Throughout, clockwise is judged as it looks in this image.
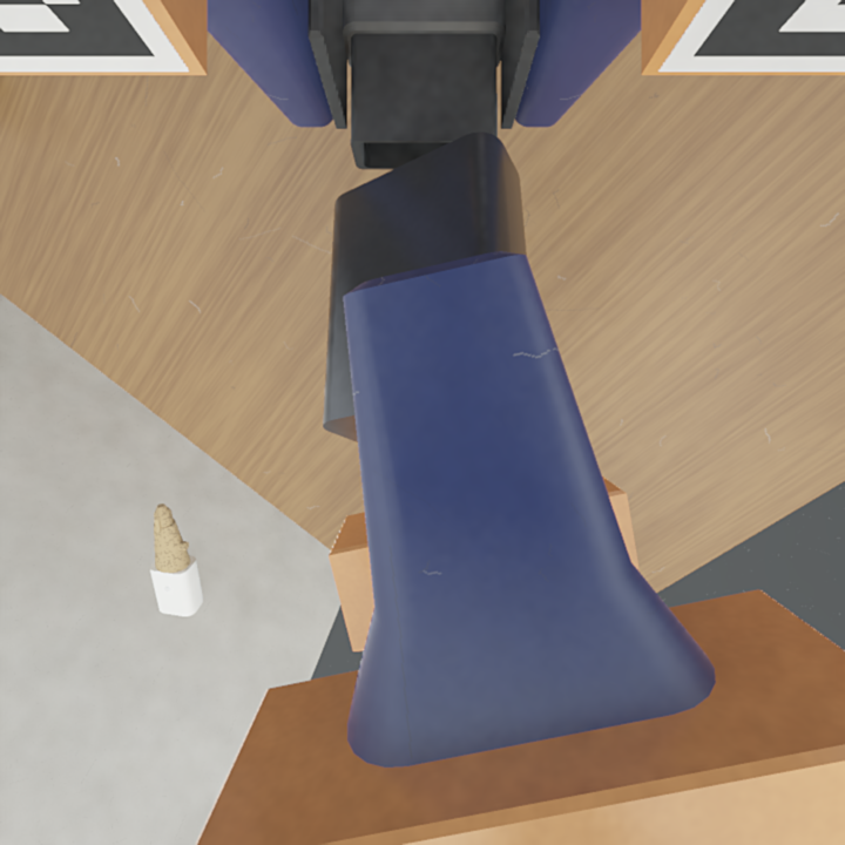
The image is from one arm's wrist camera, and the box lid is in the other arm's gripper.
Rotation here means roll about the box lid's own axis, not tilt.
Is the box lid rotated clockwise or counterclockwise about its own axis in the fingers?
Counterclockwise
